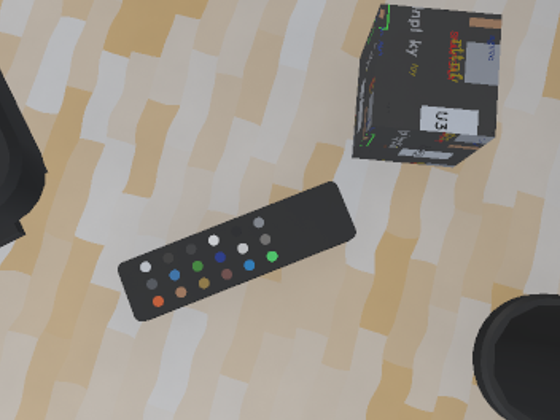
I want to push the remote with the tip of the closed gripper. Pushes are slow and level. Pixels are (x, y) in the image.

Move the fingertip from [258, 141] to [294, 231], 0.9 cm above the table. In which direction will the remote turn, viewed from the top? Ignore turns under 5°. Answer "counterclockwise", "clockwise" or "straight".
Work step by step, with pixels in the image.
In the image, it goes mostly down.
The center of mass is at [237, 251].
The push's line passes right of the center of mass.
Pushing down, right of the center of mass, turns it clockwise.
Answer: clockwise
